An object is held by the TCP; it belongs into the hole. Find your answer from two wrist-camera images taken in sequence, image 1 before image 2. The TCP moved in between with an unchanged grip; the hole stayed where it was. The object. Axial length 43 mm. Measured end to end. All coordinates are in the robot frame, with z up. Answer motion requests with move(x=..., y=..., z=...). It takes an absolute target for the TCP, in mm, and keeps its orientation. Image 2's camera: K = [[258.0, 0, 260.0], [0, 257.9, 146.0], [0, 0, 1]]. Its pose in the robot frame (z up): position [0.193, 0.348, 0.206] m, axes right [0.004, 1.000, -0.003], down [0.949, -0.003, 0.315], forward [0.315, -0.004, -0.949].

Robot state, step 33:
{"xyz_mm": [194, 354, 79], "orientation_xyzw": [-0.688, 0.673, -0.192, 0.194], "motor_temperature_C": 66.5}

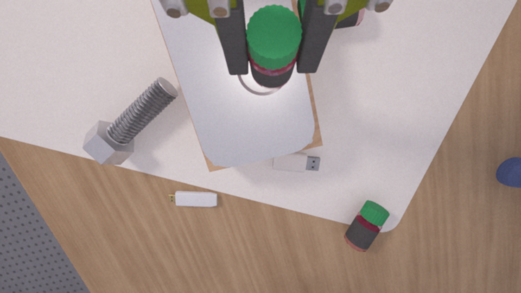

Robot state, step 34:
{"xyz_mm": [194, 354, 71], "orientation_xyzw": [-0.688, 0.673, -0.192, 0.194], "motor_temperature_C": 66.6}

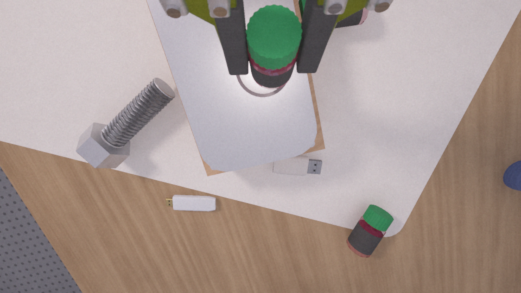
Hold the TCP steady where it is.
move(x=194, y=354, z=71)
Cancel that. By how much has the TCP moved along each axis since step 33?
[0, 0, -8]
